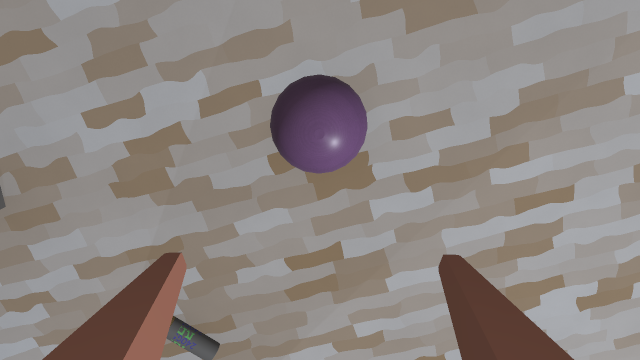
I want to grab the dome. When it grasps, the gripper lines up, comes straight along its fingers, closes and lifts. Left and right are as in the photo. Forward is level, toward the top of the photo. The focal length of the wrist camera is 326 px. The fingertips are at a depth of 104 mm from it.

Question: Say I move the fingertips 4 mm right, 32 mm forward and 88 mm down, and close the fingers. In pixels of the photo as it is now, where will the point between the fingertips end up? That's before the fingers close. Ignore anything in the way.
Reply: [321, 119]

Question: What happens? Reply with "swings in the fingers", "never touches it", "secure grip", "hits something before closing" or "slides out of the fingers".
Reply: slides out of the fingers

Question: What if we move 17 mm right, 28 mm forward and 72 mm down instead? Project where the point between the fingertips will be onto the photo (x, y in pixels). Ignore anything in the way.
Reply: [347, 132]

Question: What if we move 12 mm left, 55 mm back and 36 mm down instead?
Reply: [289, 318]
